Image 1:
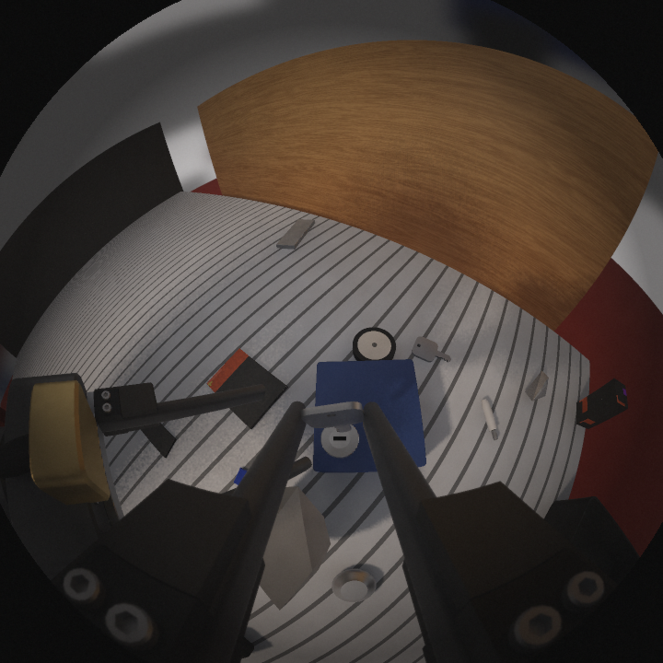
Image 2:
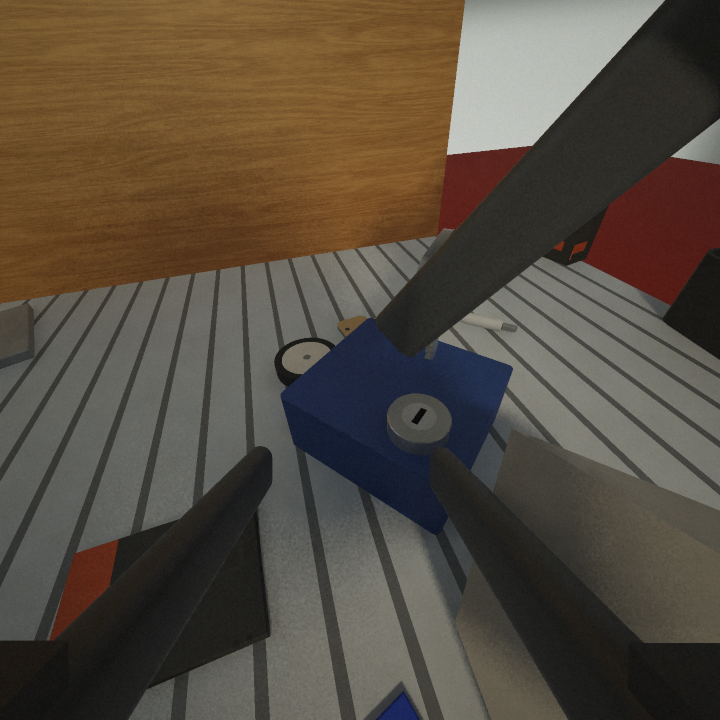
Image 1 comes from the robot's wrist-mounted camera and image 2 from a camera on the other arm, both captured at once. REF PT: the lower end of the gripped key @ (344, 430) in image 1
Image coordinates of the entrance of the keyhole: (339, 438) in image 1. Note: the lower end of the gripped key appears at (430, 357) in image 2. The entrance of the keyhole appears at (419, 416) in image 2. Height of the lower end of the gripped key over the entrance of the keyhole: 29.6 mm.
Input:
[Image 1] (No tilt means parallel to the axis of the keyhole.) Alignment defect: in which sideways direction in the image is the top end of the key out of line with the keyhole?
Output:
Left
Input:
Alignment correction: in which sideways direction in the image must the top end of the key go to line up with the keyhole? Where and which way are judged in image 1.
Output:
Right
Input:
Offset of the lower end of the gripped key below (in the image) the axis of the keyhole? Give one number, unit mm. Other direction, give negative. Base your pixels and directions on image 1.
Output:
0
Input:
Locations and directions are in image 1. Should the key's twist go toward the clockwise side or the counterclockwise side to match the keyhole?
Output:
clockwise
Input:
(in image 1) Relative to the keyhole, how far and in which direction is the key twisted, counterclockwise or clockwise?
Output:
It's twisted 6° counterclockwise.
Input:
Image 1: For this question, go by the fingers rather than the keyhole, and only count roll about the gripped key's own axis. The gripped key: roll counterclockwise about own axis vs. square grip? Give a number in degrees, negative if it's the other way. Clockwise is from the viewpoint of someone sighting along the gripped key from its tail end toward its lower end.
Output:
6
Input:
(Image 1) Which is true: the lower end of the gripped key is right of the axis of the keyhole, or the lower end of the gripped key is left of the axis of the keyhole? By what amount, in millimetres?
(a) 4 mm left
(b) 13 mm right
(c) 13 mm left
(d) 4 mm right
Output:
d
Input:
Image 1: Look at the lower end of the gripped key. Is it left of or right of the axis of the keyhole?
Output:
Right
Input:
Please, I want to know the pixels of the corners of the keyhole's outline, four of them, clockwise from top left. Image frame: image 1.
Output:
(333, 436), (346, 436), (346, 440), (333, 440)
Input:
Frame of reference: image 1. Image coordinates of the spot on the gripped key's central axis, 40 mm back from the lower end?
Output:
(330, 411)
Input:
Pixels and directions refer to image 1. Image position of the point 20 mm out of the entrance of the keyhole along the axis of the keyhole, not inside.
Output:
(338, 433)
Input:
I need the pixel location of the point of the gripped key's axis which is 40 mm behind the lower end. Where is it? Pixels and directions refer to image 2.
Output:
(437, 259)
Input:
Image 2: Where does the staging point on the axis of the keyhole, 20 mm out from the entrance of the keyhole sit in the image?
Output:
(423, 382)
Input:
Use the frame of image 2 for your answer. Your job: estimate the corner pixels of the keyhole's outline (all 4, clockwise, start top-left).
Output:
(421, 407), (427, 410), (417, 424), (411, 421)
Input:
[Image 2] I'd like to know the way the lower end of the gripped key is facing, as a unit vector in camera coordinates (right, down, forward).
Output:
[0.12, 0.69, 0.72]
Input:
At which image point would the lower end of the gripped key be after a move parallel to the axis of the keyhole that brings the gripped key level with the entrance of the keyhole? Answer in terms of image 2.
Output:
(423, 410)
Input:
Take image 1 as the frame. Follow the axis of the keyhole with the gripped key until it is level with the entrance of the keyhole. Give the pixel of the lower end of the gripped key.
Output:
(345, 438)
